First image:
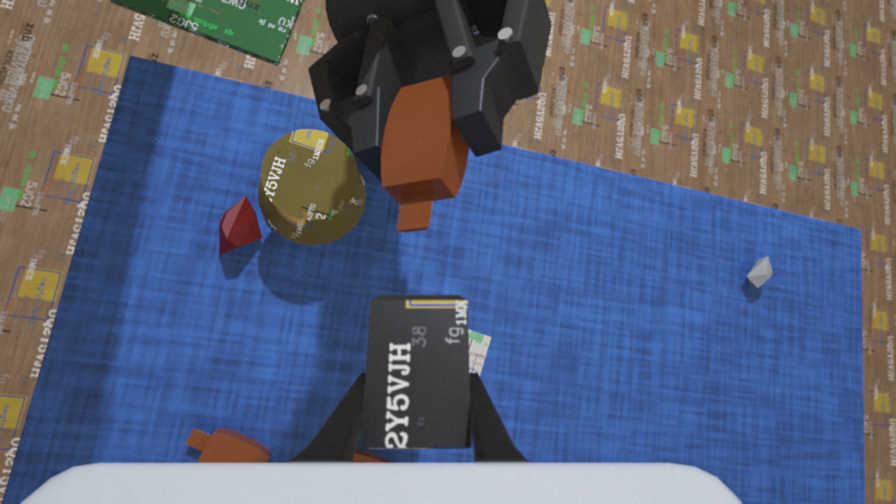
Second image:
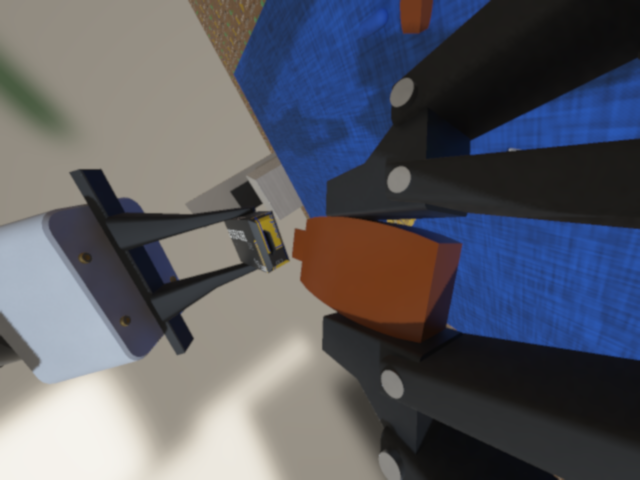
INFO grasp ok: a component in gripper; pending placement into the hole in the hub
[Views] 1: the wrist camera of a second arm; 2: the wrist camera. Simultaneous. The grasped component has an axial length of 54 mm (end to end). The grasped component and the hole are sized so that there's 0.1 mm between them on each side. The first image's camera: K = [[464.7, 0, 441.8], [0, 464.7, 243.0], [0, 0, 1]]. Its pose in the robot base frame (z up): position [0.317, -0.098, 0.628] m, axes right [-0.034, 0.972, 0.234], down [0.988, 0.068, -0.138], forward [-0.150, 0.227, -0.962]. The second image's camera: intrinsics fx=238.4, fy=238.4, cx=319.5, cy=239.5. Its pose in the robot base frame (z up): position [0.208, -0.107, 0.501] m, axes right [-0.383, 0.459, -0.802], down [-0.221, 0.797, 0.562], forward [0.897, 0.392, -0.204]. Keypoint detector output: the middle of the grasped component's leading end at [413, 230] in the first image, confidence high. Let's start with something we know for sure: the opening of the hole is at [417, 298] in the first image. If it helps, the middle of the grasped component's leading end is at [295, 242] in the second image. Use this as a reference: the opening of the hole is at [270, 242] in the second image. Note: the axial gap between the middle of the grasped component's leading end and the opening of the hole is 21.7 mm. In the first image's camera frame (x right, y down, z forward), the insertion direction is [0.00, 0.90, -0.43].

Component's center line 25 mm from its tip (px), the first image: [423, 161]
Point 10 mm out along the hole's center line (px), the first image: [418, 265]
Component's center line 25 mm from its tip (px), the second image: [341, 257]
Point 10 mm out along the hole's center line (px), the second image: [281, 244]
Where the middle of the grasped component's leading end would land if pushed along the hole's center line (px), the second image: [269, 238]
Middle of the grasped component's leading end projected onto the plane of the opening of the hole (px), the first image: [411, 298]

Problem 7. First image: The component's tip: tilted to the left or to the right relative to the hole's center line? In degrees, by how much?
Left, 6°

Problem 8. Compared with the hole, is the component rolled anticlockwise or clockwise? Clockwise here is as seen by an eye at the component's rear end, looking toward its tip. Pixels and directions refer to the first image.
Clockwise

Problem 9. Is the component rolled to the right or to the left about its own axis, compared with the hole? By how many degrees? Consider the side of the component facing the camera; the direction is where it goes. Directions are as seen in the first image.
Left, 24°

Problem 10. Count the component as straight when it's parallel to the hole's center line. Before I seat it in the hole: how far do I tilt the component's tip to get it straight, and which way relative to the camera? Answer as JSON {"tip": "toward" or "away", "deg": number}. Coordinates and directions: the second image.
{"tip": "away", "deg": 3}

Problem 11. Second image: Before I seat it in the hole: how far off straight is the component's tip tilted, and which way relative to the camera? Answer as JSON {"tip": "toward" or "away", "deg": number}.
{"tip": "toward", "deg": 3}
